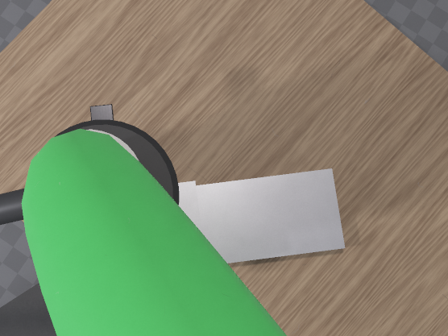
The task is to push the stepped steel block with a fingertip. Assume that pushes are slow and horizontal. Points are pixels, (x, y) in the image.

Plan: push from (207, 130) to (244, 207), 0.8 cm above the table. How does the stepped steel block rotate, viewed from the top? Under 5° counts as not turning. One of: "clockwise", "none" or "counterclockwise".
clockwise
